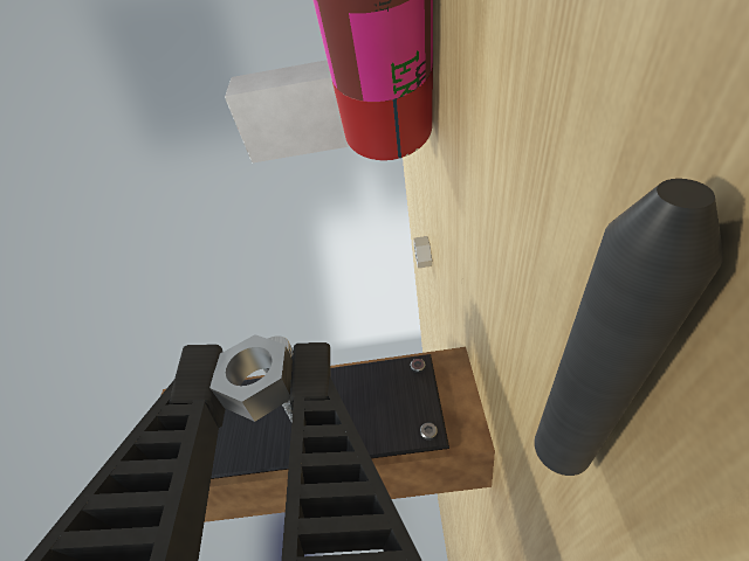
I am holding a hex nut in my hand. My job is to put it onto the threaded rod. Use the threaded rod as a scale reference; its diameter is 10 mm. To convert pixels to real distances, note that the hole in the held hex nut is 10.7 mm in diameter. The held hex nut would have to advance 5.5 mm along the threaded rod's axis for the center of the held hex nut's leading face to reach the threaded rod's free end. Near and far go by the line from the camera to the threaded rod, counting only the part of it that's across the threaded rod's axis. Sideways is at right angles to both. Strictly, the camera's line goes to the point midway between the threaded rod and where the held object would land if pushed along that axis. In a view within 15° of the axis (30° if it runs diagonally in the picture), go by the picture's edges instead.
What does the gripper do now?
Move the hex nut 6.9 mm right and 14.6 mm away from the camera. Then guide it straight on.
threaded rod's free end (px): (272, 348)
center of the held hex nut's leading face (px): (261, 386)
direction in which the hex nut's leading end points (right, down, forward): [0.15, 0.73, 0.67]
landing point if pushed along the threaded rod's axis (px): (268, 399)
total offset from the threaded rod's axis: 16.1 mm
